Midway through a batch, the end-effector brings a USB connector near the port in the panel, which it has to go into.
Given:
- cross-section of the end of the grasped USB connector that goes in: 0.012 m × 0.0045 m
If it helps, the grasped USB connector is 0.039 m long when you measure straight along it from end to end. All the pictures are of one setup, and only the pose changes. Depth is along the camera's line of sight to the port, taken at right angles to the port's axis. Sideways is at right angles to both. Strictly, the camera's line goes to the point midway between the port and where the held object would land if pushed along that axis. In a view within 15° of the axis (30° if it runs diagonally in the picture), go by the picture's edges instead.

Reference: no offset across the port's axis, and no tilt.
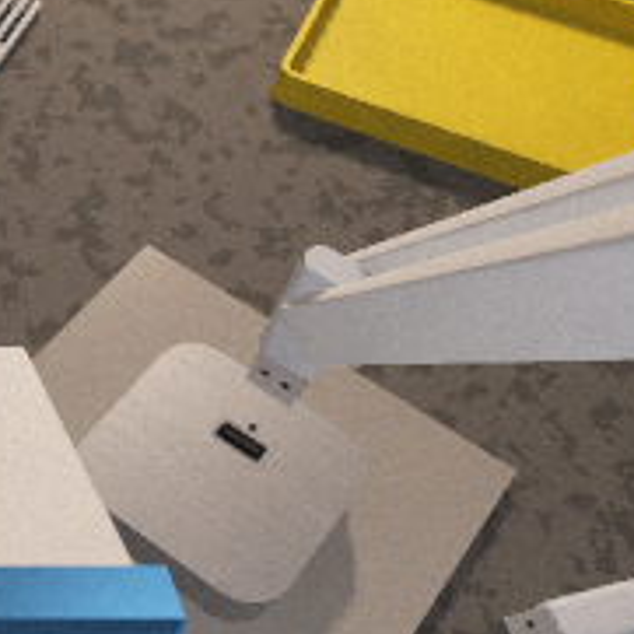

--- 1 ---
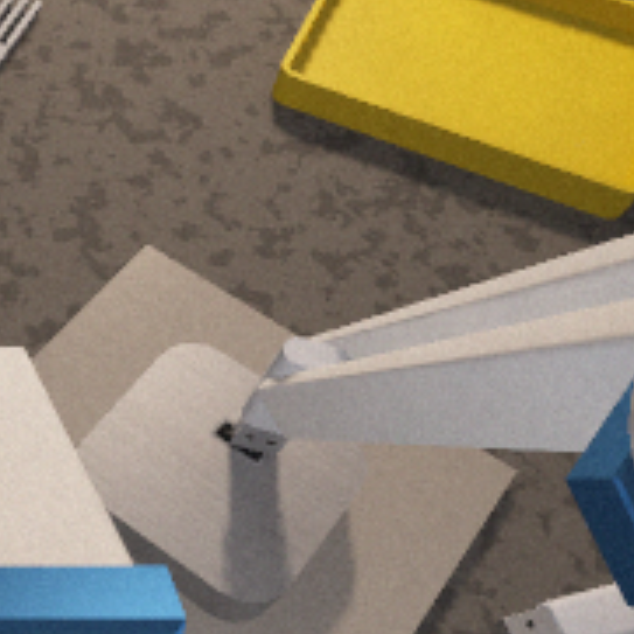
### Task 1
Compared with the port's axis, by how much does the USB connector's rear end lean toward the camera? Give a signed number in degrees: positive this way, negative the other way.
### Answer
1
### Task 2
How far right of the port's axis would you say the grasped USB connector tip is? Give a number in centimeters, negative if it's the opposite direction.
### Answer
0.3
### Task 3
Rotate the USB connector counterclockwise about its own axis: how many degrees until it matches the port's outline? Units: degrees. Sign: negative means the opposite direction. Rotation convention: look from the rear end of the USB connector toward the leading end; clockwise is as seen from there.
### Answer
-23
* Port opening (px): (240, 441)
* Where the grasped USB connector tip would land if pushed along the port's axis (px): (252, 445)

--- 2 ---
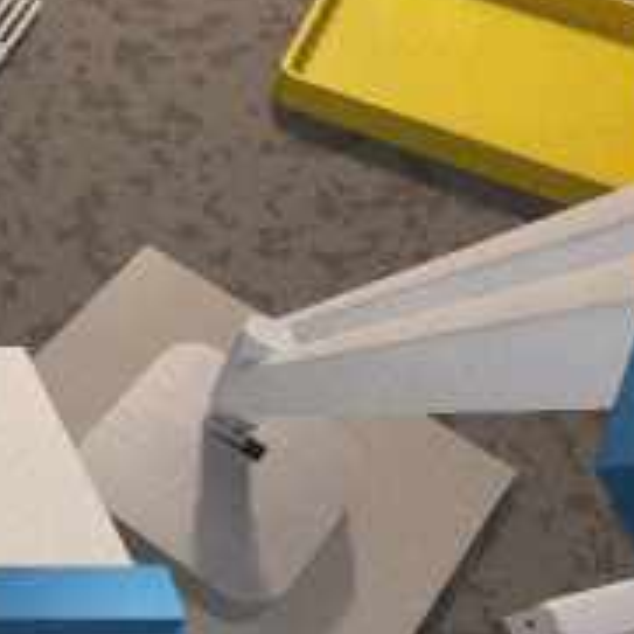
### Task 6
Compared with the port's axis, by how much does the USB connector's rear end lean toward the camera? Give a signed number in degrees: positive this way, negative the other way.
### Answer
0
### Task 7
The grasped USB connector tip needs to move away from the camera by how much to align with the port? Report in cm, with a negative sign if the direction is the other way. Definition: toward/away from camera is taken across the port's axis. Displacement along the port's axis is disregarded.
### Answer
-0.1
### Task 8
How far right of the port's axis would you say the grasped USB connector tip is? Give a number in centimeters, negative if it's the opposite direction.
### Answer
-0.5
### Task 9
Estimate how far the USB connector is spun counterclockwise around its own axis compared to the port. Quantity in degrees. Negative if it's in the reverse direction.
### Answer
5
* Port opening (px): (240, 441)
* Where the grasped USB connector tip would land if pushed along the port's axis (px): (225, 430)

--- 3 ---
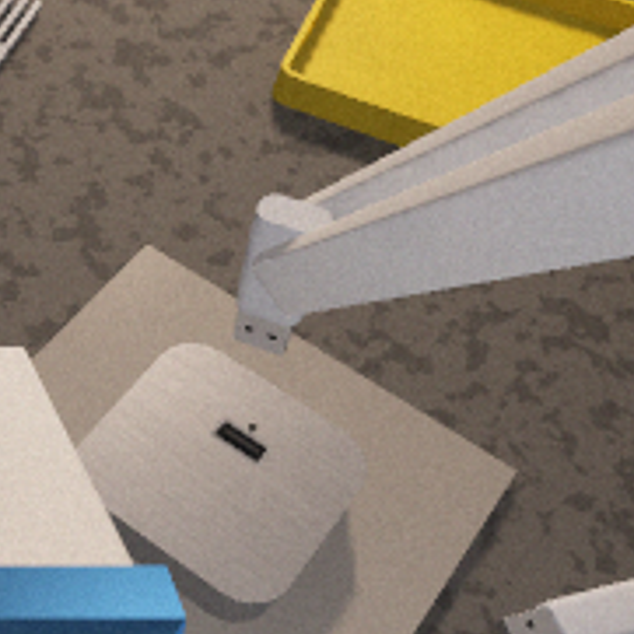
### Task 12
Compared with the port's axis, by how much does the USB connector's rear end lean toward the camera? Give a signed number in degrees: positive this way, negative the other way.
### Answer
4
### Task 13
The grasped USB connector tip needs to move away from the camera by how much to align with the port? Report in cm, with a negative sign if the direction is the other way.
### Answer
-0.6
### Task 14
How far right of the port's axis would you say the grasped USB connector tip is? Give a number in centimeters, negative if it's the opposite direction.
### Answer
-0.7
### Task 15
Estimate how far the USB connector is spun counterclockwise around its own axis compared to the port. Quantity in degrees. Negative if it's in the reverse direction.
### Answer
10
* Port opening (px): (240, 441)
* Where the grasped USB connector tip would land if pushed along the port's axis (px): (225, 410)

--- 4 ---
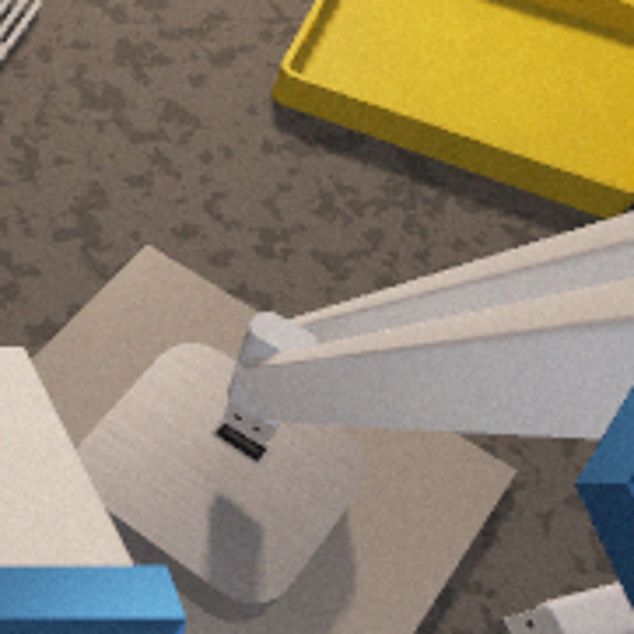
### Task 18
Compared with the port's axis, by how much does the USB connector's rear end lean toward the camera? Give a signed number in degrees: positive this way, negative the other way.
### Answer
6
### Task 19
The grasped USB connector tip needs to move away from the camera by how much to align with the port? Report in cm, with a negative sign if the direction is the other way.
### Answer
0.2
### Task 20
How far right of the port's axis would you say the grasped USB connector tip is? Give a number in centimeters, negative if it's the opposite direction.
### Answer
0.0
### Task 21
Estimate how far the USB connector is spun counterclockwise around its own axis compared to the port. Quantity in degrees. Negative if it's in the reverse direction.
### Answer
0
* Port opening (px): (240, 441)
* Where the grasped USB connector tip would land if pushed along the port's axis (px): (236, 447)

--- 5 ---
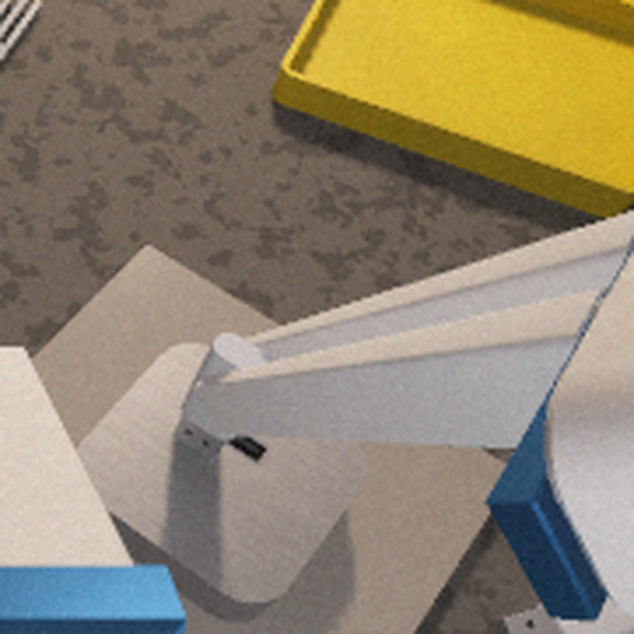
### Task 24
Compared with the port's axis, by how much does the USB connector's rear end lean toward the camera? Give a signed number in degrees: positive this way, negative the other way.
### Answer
2
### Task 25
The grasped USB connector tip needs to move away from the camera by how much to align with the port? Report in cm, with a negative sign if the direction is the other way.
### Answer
0.6
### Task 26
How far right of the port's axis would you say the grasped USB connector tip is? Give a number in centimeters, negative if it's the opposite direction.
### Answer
-1.0
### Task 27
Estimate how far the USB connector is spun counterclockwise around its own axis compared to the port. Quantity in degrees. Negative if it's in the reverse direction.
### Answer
2
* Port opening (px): (240, 441)
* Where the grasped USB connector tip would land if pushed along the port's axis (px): (195, 443)

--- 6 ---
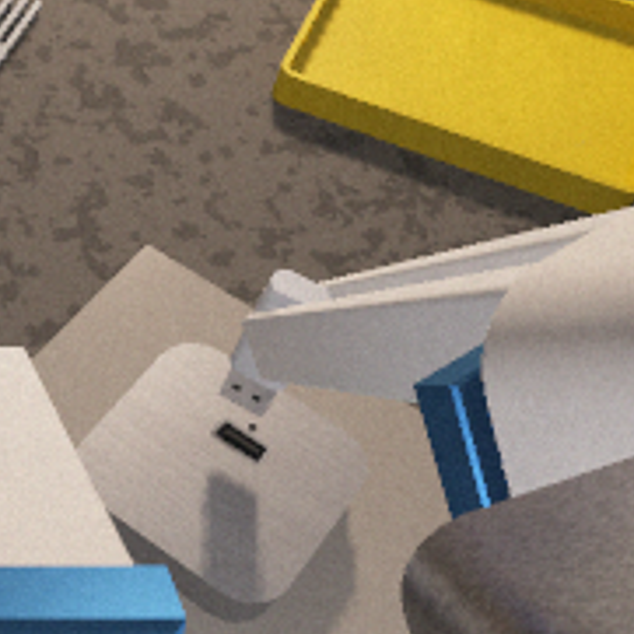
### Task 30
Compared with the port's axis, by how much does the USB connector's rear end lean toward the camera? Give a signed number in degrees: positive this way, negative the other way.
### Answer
-2
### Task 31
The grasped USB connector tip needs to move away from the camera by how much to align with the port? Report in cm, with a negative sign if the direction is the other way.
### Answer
-0.4
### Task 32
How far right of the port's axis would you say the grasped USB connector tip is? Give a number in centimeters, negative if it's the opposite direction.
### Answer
-0.4
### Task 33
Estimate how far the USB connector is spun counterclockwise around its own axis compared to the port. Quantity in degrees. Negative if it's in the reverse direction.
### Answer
6
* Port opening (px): (240, 441)
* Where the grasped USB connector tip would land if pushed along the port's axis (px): (231, 422)

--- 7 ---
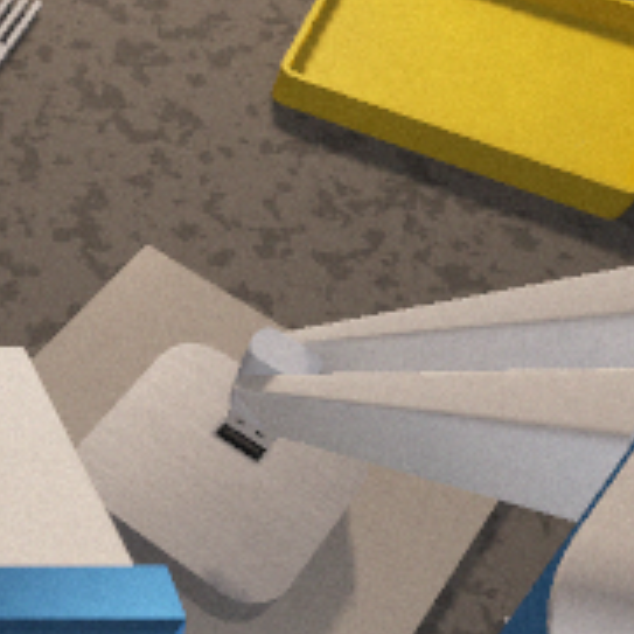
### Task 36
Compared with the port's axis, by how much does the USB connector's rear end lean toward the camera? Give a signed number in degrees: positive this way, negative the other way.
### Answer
13
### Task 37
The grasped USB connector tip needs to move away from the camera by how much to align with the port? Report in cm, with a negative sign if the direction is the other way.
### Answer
0.8
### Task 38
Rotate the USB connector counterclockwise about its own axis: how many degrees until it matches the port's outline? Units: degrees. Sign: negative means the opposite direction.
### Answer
0
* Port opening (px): (240, 441)
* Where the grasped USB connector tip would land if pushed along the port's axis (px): (230, 464)
